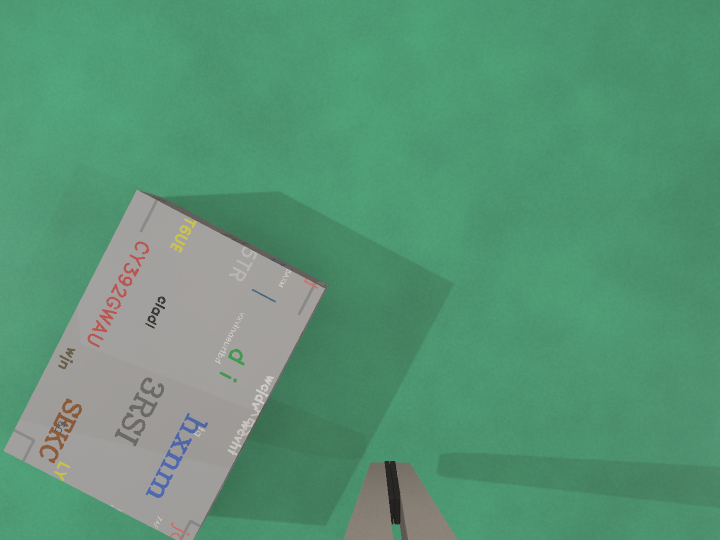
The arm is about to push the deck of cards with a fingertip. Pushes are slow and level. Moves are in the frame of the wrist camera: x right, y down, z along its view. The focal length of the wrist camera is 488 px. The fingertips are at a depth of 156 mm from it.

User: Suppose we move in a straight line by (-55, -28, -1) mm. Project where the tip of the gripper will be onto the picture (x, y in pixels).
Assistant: (216, 385)

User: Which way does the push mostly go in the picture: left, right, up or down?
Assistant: left

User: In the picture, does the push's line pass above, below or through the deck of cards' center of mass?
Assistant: Through it

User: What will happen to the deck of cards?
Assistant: It slides along with almost no turn.

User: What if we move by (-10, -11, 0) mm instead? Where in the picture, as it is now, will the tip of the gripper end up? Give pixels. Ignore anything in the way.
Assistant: (358, 439)

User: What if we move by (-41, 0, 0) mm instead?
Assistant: (261, 472)
